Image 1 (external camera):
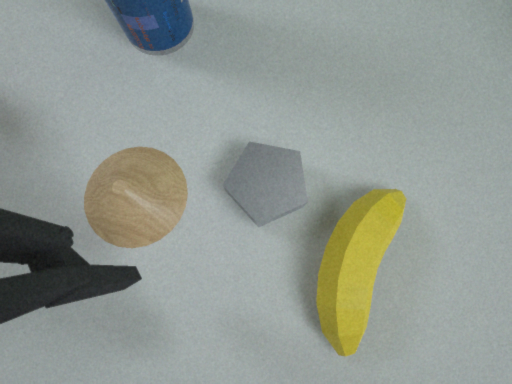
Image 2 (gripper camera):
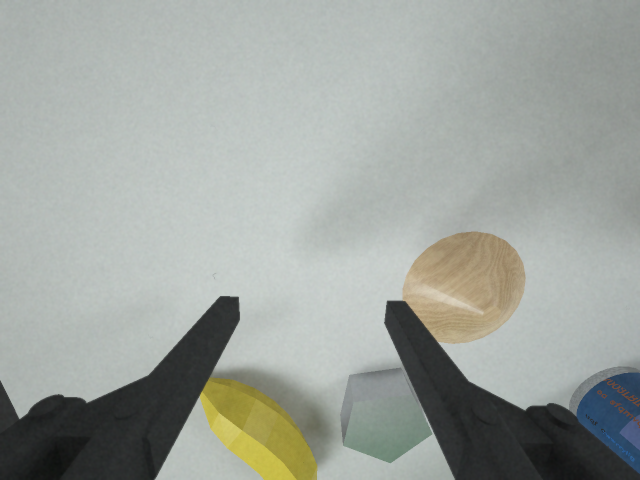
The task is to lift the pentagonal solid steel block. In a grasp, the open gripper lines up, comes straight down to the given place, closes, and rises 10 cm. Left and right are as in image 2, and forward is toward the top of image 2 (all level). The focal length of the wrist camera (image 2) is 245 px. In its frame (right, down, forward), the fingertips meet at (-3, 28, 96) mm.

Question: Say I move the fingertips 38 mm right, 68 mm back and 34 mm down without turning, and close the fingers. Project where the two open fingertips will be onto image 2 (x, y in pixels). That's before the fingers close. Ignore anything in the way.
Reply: (331, 378) and (425, 380)

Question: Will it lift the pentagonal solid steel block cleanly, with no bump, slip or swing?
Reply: Yes

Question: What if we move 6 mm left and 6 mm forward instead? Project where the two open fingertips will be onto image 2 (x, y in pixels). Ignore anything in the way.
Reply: (222, 295) and (370, 299)

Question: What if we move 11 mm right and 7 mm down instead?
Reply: (271, 299) and (407, 303)

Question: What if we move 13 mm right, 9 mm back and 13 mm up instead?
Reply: (267, 351) and (429, 354)

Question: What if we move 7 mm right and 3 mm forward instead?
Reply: (258, 302) and (404, 305)
